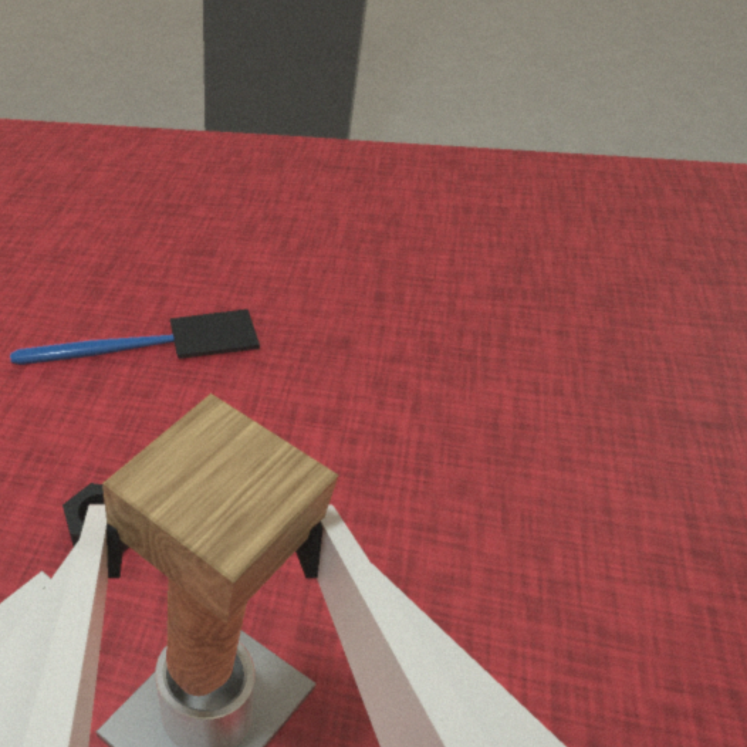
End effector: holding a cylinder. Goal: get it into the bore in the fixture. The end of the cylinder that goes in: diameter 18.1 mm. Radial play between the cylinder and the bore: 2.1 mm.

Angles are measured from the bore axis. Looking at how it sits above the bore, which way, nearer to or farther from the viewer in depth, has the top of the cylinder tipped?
Toward the viewer

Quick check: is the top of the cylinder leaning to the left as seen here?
No.

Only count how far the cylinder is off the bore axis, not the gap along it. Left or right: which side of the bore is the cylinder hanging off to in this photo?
left

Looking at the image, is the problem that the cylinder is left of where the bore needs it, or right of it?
It's left of it.

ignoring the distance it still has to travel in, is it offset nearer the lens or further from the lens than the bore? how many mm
nearer the lens, 2.0 mm

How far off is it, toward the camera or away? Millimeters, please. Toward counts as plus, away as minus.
+2.0 mm
